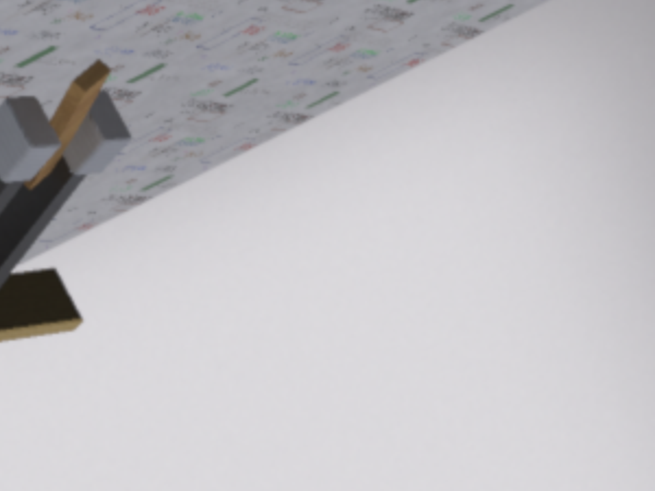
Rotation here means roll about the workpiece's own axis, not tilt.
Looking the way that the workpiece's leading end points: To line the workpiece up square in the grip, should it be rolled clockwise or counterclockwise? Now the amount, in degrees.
24° counterclockwise
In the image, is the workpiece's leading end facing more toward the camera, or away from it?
Toward
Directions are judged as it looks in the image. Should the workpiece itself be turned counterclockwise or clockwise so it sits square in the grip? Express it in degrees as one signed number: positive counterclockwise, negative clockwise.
-24
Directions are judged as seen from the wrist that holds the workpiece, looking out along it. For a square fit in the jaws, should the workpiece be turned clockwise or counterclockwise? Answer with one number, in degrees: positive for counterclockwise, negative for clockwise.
24
